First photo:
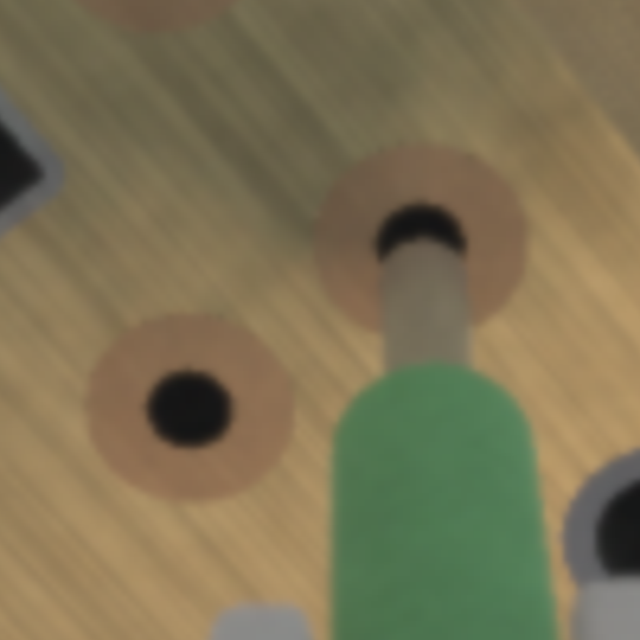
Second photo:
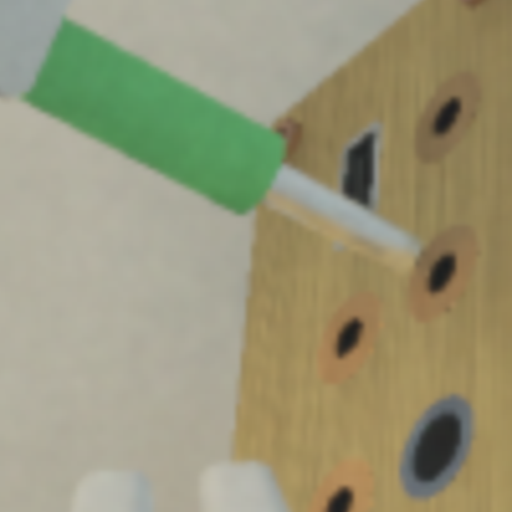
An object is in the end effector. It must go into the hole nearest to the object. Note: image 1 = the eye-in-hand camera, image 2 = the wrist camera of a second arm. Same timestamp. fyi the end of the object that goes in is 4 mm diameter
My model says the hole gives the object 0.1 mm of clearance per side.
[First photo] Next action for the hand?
It's lined up and straight, so slide it straight in.

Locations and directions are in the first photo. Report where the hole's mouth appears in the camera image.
(420, 244)

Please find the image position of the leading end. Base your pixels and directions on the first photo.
(422, 276)

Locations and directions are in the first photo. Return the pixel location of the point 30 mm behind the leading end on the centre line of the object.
(442, 605)

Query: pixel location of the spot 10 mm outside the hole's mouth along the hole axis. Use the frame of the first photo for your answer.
(426, 333)

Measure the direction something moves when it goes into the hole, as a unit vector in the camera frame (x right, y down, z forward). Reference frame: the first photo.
[0.00, -0.41, 0.91]

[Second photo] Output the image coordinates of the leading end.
(412, 257)

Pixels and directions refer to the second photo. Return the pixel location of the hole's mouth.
(442, 273)

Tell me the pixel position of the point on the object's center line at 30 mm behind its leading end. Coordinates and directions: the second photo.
(147, 114)

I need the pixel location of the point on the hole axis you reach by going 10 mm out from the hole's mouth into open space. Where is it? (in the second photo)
(358, 227)

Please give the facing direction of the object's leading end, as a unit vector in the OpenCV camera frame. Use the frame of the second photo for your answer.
[0.83, 0.42, 0.38]

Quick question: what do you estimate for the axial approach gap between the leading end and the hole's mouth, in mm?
3.6 mm

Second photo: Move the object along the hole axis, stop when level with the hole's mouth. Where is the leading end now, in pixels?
(441, 273)

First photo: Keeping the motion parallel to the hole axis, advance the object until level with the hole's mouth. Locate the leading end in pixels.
(420, 245)
